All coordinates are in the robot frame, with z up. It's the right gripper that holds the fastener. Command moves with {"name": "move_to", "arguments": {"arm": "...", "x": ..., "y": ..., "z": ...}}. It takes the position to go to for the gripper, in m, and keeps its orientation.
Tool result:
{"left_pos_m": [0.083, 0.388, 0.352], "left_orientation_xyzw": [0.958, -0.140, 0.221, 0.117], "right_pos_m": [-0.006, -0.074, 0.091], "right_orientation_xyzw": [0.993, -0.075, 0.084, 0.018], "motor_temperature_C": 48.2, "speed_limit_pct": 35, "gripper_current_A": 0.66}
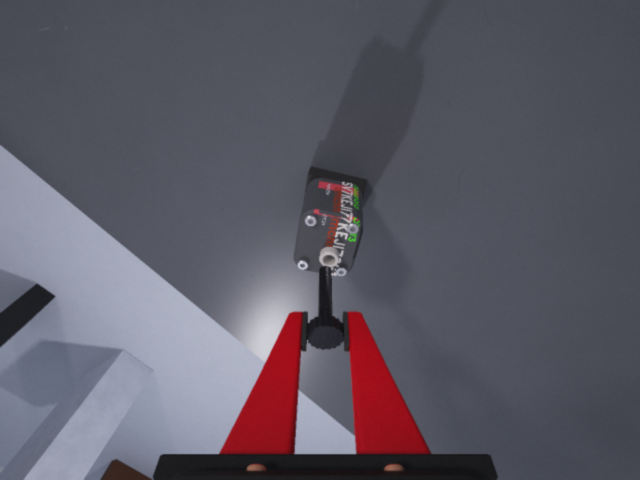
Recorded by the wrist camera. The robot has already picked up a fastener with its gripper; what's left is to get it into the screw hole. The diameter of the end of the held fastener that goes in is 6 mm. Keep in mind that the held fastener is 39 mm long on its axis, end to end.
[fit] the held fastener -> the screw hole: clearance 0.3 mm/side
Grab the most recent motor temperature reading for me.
48.2 C
